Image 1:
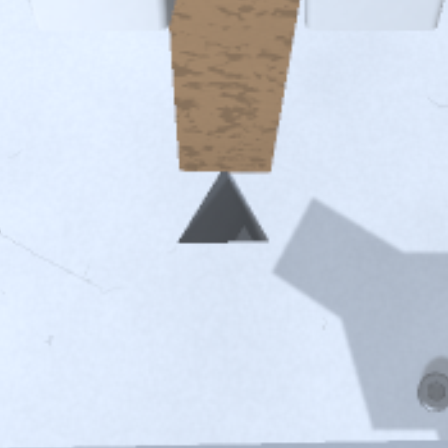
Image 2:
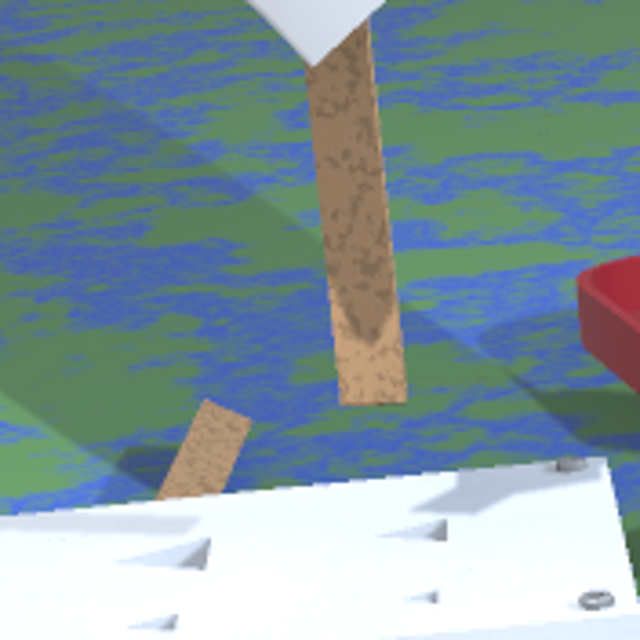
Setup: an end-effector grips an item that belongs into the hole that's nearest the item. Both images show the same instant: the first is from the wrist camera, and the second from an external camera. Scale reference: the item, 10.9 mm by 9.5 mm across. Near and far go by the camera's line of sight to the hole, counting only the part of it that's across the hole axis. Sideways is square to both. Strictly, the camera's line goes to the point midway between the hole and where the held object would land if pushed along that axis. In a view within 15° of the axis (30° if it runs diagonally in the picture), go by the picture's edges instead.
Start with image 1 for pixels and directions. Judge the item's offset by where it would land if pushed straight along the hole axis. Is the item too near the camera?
No

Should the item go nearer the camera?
Yes

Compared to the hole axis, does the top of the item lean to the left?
No

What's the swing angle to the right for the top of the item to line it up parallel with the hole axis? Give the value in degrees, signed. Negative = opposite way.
-6

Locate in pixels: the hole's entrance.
(224, 215)

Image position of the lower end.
(226, 147)

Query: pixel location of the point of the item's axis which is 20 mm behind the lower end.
(229, 91)

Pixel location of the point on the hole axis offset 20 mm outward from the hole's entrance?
(209, 174)

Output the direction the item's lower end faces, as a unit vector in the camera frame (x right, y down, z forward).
[-0.10, 0.46, 0.88]

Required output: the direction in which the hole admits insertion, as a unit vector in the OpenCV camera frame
[0.00, 0.46, 0.89]

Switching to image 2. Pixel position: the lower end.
(384, 401)

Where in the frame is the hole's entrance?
(423, 531)

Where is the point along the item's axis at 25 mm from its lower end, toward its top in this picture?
(366, 227)

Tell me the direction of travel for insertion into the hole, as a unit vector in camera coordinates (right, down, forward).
[0.10, 0.95, 0.29]

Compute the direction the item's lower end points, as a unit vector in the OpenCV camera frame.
[0.10, 0.98, 0.19]

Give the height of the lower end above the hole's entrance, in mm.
19.2

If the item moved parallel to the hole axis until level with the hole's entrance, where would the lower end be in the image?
(398, 530)

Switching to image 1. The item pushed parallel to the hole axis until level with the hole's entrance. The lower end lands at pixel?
(238, 189)
